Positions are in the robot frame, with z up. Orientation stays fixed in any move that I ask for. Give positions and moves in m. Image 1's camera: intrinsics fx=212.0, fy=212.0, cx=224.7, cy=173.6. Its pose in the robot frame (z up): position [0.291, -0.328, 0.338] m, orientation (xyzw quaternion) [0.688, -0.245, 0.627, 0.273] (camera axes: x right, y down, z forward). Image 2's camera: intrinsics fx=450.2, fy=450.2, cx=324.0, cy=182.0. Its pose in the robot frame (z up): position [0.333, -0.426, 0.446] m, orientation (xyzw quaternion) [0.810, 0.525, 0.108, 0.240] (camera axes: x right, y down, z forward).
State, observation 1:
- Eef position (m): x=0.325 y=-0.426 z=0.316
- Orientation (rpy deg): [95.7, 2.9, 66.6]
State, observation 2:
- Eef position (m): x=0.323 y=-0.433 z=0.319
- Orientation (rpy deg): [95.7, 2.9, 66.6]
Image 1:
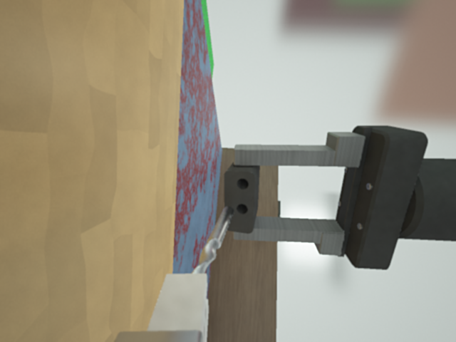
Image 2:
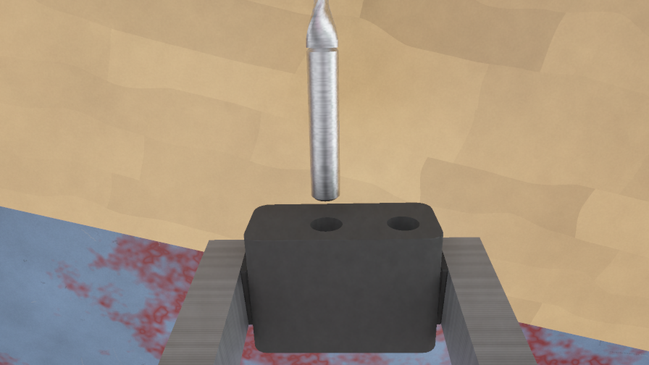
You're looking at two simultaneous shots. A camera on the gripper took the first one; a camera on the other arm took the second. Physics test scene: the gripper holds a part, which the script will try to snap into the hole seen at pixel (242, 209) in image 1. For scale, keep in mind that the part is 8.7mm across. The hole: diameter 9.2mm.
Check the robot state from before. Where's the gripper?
x=0.323 y=-0.433 z=0.319
